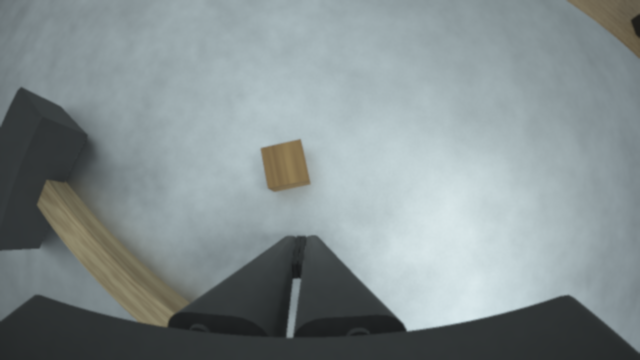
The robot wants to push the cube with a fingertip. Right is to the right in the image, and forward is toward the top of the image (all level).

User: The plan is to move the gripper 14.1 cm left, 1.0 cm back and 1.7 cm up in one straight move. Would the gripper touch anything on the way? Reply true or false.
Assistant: false

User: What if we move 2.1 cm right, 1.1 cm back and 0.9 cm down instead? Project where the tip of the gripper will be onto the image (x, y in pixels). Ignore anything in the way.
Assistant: (341, 260)

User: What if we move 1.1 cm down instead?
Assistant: (303, 240)
